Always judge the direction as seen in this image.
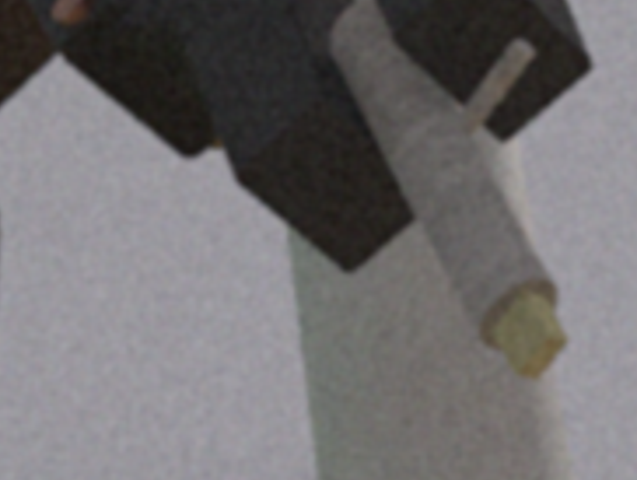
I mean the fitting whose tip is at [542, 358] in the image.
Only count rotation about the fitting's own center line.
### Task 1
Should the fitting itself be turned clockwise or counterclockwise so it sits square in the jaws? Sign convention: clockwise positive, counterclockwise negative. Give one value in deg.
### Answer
16.3
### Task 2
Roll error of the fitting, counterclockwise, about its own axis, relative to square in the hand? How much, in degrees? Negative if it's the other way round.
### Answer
16.3
